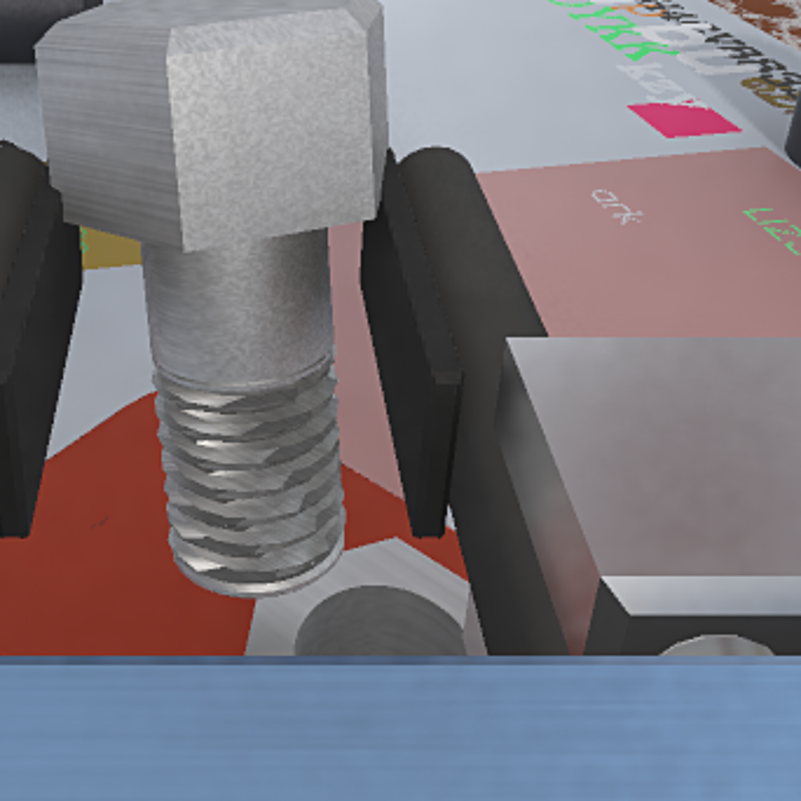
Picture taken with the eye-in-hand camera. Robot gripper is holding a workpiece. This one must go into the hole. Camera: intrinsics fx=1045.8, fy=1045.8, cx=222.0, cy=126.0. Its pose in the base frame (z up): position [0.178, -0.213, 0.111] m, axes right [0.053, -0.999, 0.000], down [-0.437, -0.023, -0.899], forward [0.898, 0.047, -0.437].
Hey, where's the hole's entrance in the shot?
x=386, y=662

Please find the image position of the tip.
x=258, y=544

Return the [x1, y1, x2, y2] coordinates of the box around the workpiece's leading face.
[178, 497, 339, 598]

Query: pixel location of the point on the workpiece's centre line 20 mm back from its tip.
x=241, y=336

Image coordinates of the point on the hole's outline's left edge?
x=293, y=651

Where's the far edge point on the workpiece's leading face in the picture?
x=267, y=497

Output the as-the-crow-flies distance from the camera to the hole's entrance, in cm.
10.6 cm

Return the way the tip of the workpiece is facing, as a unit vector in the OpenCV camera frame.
[0.08, 0.97, 0.23]

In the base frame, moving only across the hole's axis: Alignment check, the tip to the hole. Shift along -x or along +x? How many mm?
4 mm -x

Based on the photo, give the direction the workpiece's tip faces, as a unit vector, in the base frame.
[-0.22, -0.09, -0.97]

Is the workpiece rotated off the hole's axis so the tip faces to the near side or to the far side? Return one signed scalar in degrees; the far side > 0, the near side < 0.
-12

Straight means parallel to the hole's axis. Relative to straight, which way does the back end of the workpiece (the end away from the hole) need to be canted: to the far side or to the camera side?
Camera side

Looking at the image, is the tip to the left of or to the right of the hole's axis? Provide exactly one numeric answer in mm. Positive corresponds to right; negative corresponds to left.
-12

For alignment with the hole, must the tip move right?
Yes

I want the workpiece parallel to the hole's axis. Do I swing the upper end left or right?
Right

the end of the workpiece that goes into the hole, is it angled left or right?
right

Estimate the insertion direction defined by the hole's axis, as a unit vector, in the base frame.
[0.00, 0.00, -1.00]

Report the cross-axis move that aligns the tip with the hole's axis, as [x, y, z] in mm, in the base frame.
[-3.7, -11.7, 0.0]

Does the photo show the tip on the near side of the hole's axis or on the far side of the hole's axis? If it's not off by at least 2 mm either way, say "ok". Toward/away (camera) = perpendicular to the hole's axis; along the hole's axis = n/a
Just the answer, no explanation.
Far side
